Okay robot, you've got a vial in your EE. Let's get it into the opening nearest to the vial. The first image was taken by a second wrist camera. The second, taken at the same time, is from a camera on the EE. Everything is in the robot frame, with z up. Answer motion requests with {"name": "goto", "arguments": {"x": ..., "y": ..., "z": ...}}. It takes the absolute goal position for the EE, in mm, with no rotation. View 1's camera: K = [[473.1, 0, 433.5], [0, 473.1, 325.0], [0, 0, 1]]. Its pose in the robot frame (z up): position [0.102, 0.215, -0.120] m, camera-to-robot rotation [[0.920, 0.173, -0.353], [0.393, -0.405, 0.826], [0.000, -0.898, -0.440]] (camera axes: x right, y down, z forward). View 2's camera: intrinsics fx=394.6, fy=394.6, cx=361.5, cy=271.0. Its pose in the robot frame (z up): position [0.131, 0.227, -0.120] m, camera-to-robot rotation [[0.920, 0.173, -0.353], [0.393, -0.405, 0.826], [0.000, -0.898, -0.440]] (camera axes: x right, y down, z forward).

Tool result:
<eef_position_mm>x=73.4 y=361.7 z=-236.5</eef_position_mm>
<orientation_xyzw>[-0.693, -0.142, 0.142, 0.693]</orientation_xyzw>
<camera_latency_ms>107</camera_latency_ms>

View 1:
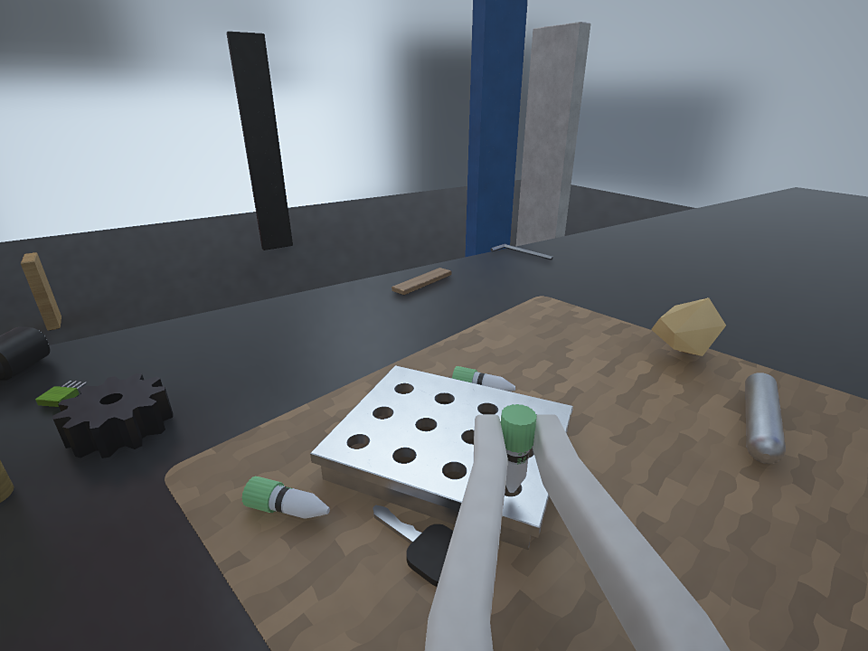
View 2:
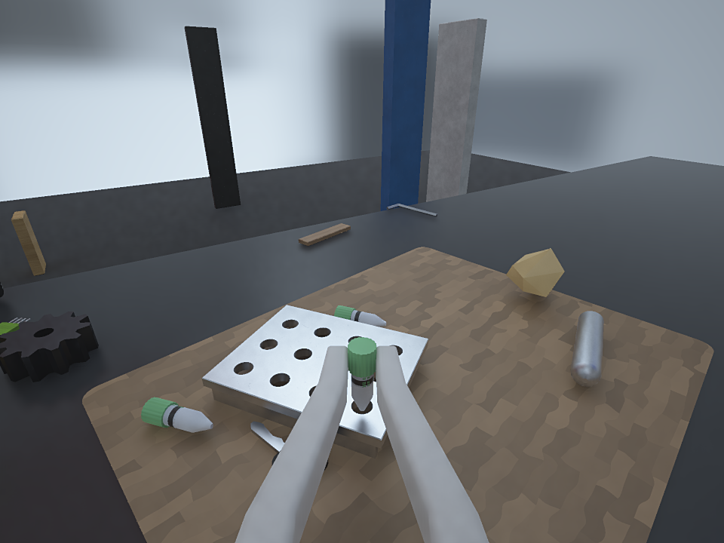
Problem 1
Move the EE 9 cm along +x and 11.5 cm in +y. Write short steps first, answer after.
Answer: Now at x=73.4 y=361.7 z=-236.5
Move by x=90.0 y=115.0 z=0.0
x: 73.4 + 90.0 = 163.4
y: 361.7 + 115.0 = 476.7
z: -236.5 + 0.0 = -236.5
=> {"name": "goto", "arguments": {"x": 163.4, "y": 476.7, "z": -236.5}}
